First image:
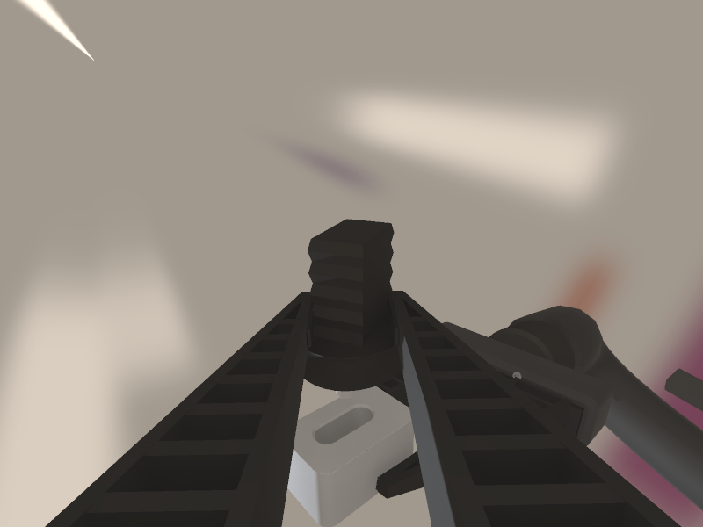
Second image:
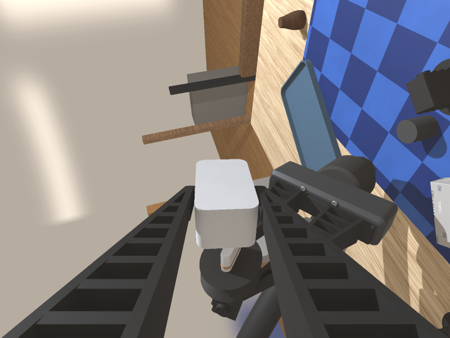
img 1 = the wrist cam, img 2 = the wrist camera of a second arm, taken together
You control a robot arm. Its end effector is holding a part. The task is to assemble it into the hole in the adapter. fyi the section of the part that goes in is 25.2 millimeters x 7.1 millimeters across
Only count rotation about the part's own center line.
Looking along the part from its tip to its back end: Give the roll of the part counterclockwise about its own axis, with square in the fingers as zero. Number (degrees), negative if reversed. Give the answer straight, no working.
23
